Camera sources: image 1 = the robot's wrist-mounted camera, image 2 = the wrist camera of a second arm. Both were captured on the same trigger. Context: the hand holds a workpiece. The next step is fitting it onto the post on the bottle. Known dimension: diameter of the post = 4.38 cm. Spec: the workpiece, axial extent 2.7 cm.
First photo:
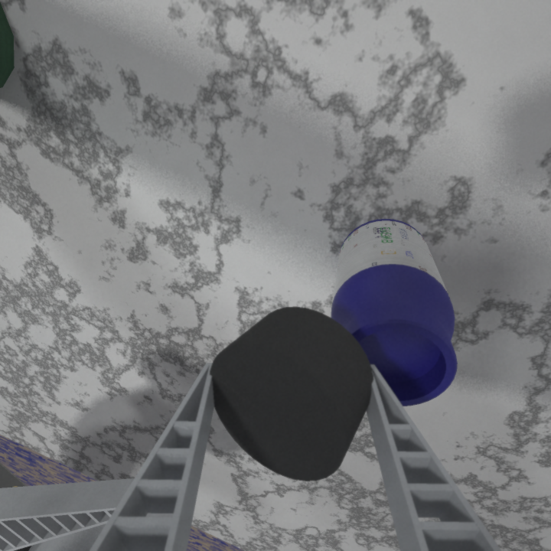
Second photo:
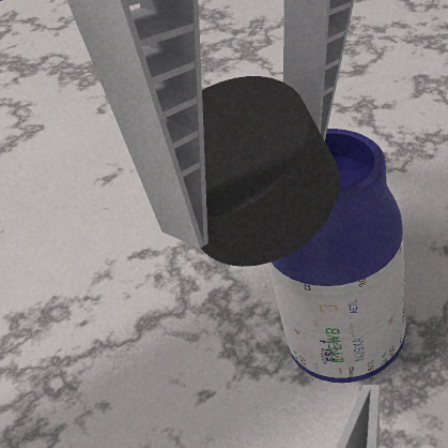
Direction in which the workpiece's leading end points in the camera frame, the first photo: [0.51, -0.33, 0.79]
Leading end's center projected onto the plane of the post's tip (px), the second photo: (268, 217)
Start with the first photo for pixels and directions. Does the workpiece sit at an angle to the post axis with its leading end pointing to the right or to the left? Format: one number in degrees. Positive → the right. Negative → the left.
18
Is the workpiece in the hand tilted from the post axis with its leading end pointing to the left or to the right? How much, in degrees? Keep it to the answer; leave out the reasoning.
18° right
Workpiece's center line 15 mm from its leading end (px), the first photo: (288, 390)
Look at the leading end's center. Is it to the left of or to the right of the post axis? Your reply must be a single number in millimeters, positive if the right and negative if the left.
-32.6
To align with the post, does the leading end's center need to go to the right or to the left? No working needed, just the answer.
Right
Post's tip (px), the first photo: (395, 367)
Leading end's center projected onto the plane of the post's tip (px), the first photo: (311, 351)
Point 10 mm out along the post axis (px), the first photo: (397, 386)
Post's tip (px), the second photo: (324, 162)
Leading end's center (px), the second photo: (263, 196)
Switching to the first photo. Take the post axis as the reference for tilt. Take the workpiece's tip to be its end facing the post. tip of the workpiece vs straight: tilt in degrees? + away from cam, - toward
+7°
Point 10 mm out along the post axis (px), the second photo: (321, 139)
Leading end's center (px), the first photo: (308, 367)
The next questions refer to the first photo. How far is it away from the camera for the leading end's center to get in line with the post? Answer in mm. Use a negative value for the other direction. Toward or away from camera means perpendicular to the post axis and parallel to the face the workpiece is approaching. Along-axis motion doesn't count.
4.3
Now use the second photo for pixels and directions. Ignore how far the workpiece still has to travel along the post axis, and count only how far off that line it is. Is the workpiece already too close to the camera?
Yes
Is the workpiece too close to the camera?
Yes.
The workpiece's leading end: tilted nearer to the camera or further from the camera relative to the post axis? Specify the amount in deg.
12° further
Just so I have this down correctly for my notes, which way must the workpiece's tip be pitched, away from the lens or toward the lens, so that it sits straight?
Toward
